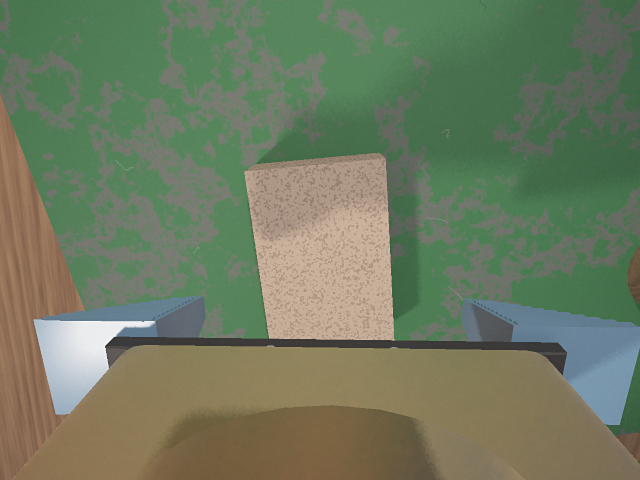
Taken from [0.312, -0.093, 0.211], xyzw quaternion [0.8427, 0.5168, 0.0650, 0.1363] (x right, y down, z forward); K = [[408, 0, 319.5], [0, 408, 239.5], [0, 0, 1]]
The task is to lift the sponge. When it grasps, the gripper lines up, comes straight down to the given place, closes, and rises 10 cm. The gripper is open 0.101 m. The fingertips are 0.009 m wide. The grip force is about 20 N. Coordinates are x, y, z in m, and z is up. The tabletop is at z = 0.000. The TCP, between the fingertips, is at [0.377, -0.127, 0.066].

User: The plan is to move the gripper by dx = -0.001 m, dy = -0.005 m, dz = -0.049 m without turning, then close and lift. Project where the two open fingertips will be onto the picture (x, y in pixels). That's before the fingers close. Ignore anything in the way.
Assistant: [225, 265] and [423, 267]

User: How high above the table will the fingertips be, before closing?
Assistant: 0.017 m

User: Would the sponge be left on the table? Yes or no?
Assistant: No

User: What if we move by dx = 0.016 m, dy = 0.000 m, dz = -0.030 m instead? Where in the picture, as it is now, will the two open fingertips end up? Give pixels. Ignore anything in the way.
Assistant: [241, 306] and [456, 308]

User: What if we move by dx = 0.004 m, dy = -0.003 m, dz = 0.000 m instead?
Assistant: [203, 318] and [457, 321]
